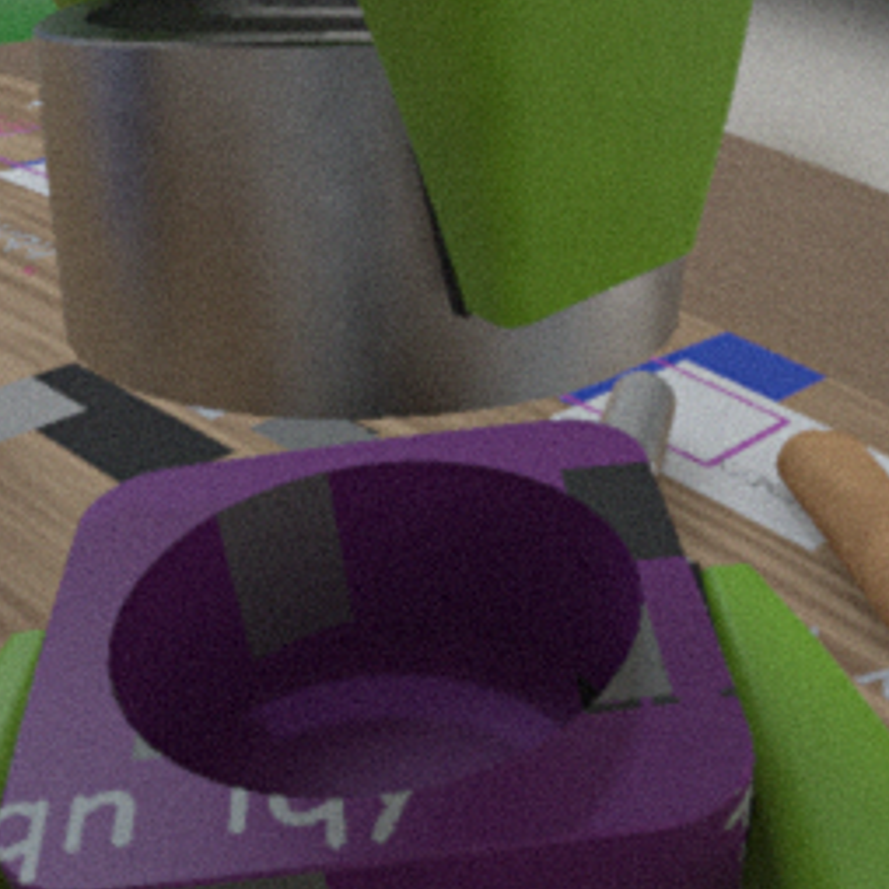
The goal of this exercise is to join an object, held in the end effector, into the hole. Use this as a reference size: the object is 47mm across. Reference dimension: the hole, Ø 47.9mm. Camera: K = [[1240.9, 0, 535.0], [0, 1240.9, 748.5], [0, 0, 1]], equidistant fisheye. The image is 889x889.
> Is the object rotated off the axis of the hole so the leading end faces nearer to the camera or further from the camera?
nearer

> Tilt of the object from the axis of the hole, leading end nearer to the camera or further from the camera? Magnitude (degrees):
2.2° nearer

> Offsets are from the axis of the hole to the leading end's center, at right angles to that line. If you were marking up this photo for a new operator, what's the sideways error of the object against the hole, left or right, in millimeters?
Right, 4.0 mm

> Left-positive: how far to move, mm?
4.0 mm

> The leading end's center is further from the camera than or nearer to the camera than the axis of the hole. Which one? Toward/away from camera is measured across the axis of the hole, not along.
further

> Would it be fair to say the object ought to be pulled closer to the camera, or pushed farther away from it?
pulled

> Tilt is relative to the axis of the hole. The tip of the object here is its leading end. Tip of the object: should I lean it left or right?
Right.
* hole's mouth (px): [370, 601]
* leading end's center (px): [372, 288]
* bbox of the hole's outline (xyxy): [107, 461, 642, 799]
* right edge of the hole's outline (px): [634, 560]
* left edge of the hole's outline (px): [108, 647]
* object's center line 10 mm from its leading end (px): [371, 163]
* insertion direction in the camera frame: [0.05, 0.71, 0.70]
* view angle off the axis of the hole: 53.5°

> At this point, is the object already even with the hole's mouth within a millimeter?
no
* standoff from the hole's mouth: 28.5 mm
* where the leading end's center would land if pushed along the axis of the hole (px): [412, 583]
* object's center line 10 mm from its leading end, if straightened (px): [356, 166]
